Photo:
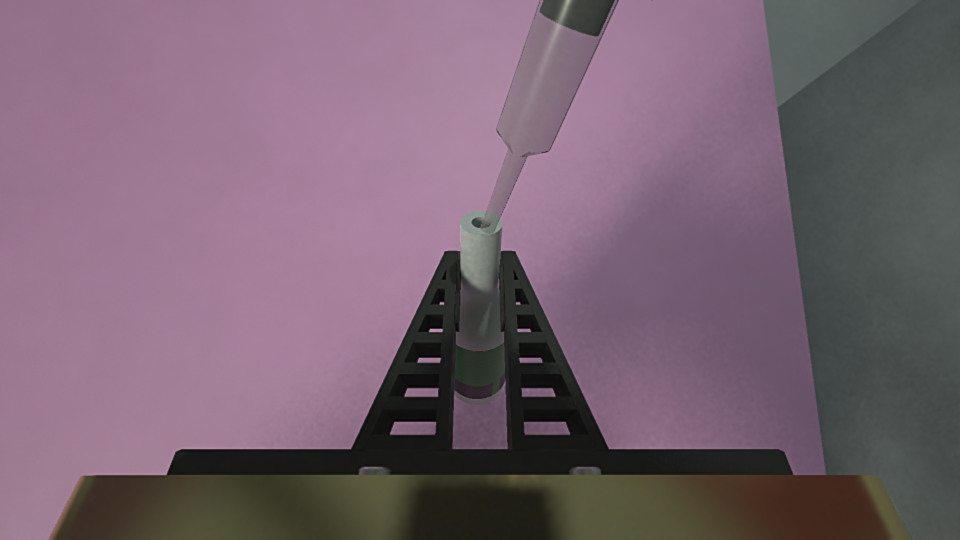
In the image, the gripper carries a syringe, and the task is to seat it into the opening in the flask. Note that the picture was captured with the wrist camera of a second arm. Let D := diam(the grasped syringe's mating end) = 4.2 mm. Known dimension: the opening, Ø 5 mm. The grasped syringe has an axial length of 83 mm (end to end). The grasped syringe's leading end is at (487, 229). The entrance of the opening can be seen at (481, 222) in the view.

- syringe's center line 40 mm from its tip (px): (561, 43)
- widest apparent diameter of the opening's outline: 20 px
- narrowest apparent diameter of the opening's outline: 11 px
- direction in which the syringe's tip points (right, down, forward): [-0.29, 0.69, 0.66]
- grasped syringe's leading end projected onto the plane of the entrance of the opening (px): (487, 236)
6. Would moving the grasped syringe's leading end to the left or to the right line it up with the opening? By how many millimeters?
left, 2 mm
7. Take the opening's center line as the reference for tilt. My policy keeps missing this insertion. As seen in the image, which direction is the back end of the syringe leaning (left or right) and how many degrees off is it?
Right, 16 degrees
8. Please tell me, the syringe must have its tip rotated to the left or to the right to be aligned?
To the right.
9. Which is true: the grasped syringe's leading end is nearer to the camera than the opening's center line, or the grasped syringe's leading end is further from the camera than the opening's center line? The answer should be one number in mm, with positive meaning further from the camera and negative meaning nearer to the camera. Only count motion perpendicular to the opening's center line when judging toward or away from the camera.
-6
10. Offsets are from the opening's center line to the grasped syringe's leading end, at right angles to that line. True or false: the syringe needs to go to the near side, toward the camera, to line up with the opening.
False
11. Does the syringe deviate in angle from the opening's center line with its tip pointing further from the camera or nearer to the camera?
further
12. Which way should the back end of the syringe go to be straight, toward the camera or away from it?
Away from the camera, by 2°.
